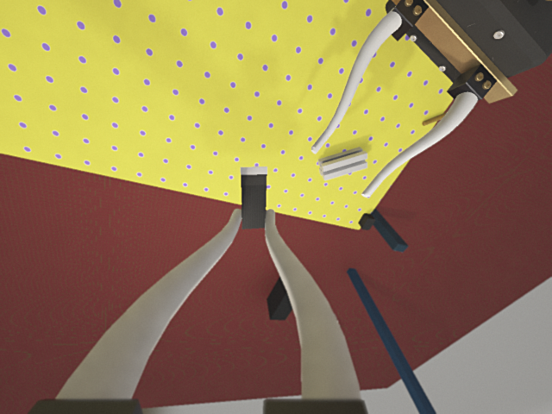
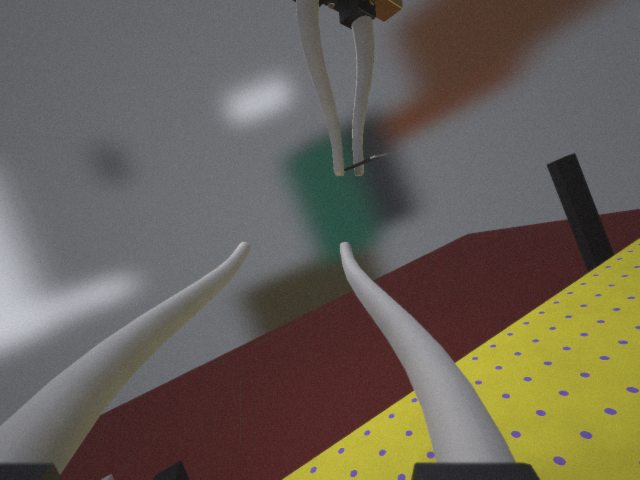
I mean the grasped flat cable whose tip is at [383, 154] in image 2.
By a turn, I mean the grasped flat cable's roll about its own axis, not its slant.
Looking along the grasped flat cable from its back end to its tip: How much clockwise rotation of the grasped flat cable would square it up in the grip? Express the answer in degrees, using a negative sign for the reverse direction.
-10

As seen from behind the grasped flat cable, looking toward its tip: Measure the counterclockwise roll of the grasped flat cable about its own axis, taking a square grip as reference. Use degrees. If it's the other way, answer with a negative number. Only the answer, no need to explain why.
-10

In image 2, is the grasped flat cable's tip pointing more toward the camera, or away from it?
Toward
